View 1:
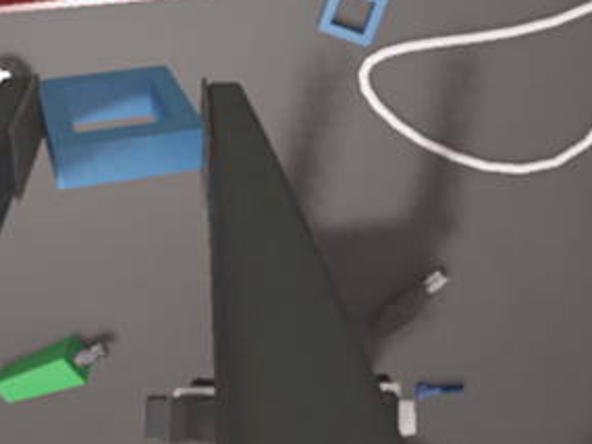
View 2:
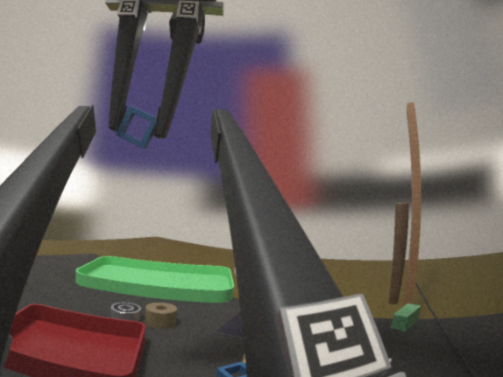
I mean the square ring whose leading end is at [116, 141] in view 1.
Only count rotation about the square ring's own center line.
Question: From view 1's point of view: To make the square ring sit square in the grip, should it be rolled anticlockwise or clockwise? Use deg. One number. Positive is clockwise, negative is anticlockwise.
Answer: 17
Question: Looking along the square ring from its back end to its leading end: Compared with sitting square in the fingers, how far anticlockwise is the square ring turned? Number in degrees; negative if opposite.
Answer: 17
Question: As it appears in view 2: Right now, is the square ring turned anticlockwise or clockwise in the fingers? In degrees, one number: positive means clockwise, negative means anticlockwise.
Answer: 17
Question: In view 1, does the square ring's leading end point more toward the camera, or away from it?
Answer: away
